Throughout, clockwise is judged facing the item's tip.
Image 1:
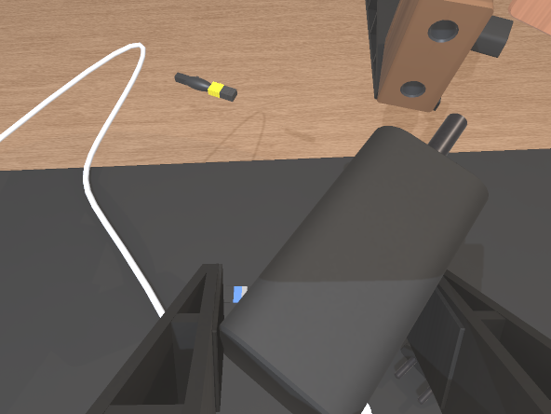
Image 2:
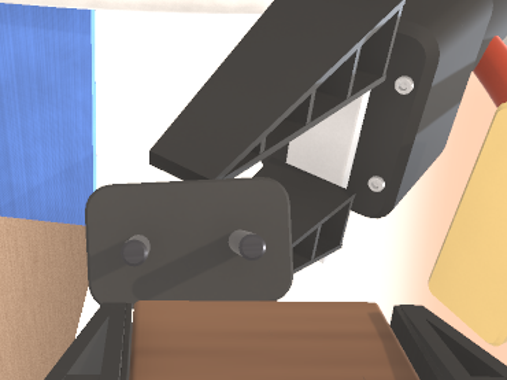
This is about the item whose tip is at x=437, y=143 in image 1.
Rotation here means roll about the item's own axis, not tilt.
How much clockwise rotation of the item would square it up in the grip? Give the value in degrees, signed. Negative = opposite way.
4
